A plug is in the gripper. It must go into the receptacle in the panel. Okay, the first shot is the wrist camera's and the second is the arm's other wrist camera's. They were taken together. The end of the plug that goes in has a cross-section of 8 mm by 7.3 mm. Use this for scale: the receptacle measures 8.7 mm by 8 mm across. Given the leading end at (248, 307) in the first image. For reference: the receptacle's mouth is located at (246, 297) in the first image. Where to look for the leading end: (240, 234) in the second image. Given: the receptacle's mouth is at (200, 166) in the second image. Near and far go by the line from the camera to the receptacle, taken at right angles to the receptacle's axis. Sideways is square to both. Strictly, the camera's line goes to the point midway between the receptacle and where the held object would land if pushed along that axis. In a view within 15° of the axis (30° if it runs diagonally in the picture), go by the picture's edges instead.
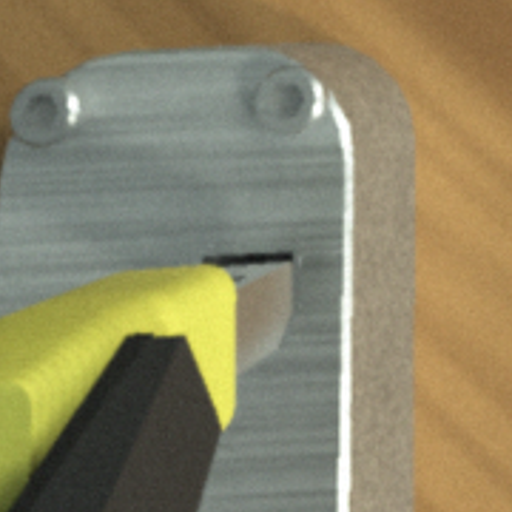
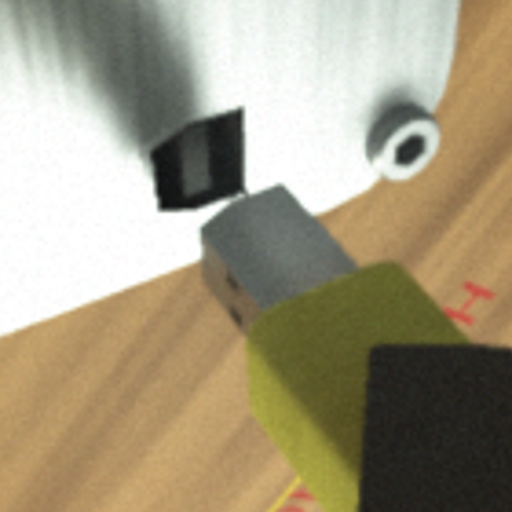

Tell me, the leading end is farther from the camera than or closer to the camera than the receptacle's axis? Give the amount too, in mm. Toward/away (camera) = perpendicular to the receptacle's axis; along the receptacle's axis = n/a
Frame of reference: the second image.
3 mm farther
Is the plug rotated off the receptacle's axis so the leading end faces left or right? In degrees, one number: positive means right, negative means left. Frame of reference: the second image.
0
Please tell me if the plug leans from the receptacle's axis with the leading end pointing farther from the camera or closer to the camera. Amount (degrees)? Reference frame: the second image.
0 degrees
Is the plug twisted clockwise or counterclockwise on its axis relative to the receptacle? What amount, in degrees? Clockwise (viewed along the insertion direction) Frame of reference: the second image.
2 degrees counterclockwise
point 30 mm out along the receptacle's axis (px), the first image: (4, 426)
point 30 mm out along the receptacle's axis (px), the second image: (421, 433)
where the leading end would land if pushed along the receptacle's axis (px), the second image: (207, 193)
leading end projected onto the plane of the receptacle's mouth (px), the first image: (277, 290)
